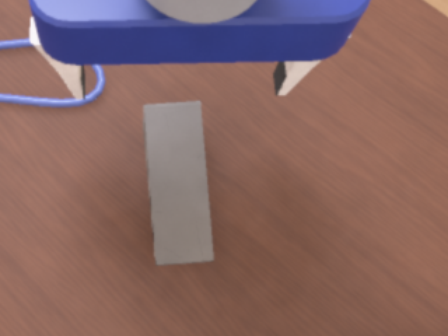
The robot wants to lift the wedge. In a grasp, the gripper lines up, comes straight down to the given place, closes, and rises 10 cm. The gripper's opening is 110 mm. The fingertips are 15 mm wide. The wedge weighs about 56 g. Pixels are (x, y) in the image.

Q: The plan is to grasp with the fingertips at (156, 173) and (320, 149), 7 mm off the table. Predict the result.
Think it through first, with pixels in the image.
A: Way in: a finger hits the wedge at (155, 154).
Answer: A finger hits the wedge on the way in.
